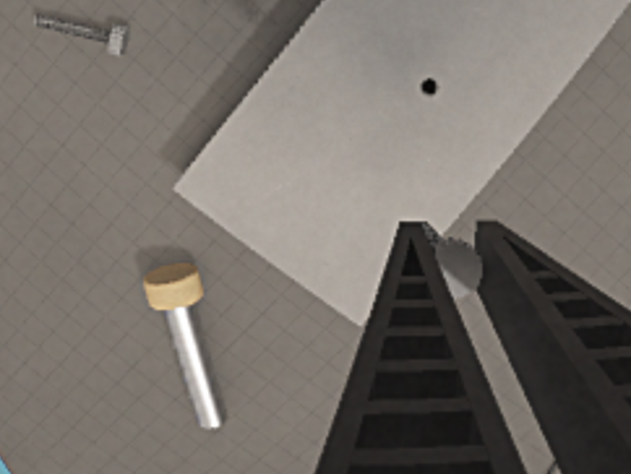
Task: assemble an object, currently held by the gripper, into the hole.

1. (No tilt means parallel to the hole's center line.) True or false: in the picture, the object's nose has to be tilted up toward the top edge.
True
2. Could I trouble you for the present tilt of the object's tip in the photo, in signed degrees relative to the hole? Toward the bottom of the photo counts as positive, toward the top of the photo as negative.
+6.5°
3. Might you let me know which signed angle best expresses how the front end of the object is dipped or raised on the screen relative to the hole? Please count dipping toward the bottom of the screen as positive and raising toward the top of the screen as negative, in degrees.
+6.5°
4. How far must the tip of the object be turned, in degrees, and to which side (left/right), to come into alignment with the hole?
3.2 degrees, right
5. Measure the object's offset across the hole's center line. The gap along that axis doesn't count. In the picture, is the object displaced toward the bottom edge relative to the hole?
Yes
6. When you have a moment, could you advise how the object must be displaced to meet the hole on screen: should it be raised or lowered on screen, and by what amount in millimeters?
Raised, 15.2 mm
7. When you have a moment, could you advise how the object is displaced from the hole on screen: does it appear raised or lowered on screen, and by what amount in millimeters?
Lowered, 15.2 mm
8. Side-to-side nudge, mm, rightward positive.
11.0 mm
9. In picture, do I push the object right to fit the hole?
Yes
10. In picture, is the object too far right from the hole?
No
